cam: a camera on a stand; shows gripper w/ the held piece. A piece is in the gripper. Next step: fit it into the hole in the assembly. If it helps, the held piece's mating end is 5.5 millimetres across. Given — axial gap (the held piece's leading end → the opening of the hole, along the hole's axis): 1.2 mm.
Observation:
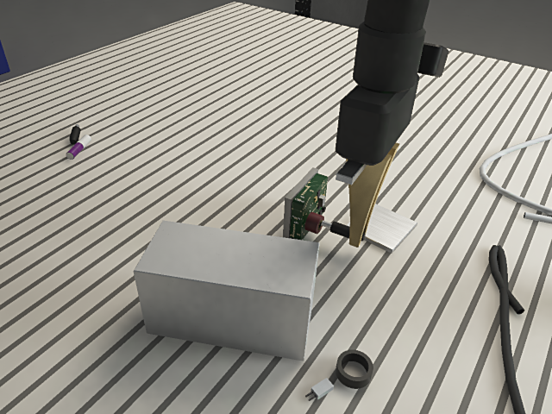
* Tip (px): (321, 222)
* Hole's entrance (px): (320, 225)
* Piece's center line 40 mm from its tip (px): (361, 236)
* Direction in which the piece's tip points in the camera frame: [-0.87, -0.31, 0.39]
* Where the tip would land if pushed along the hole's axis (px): (320, 222)
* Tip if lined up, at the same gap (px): (321, 225)

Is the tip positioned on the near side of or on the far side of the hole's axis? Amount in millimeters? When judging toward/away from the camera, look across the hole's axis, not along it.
Hard to tell from this view: probably between 9 mm to the near side and 6 mm to the far side. I'd look again from closer, or from another side.

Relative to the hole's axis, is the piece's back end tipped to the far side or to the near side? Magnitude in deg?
Near side, 1 deg

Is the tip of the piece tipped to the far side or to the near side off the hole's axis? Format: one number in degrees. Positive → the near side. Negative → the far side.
-1
